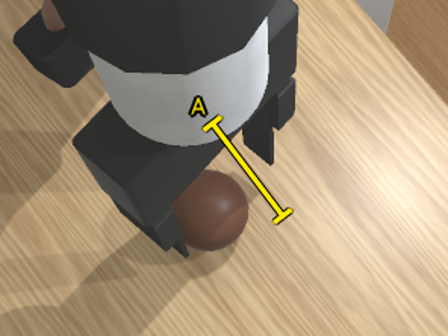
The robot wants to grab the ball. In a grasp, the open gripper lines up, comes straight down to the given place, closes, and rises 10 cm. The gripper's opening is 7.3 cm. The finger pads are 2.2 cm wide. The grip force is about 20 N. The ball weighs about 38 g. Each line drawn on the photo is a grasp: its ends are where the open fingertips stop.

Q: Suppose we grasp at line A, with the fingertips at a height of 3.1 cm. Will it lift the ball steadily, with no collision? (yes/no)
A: no
